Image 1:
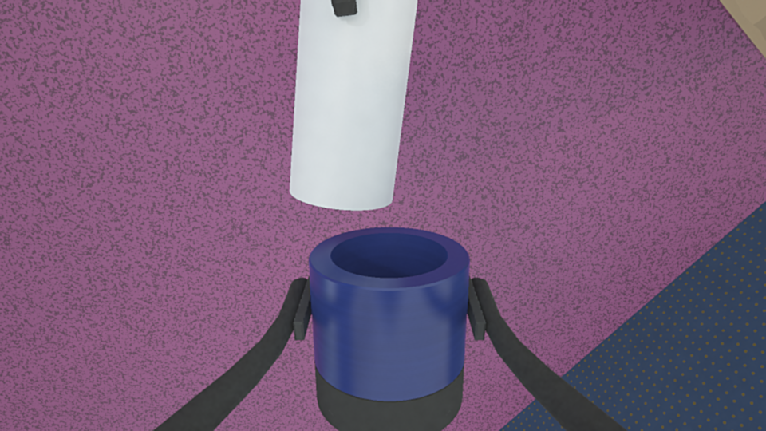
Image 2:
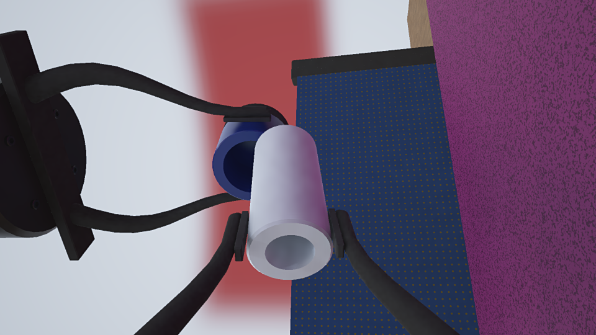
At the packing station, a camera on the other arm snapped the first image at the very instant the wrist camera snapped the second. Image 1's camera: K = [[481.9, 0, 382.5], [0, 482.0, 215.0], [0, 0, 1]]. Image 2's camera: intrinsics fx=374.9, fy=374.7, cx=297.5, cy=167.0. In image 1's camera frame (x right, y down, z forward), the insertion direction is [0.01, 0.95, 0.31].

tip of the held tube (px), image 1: [341, 194]
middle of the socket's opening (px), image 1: [389, 252]
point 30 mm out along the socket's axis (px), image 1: [388, 127]
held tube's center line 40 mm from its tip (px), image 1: [356, 35]
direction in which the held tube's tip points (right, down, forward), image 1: [-0.11, 0.95, 0.30]
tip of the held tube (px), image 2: [285, 152]
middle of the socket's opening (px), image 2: [252, 167]
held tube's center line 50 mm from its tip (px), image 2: [289, 232]
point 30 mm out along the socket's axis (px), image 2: [248, 201]
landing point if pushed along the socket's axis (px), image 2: [285, 142]
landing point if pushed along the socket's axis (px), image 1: [342, 230]

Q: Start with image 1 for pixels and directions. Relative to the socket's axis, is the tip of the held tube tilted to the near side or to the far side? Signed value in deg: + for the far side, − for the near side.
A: 0

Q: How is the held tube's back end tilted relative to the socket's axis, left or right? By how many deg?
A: right, 7°

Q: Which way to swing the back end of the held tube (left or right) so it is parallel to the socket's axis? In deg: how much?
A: left, 7°

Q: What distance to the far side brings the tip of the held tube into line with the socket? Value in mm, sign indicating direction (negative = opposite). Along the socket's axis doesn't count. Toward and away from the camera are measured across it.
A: -16.7

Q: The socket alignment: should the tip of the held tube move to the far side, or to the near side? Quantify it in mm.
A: near side, 16.7 mm

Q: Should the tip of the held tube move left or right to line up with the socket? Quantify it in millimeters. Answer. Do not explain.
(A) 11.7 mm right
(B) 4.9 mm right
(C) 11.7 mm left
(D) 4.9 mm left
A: A

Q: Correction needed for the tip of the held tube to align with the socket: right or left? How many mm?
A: right, 11.7 mm
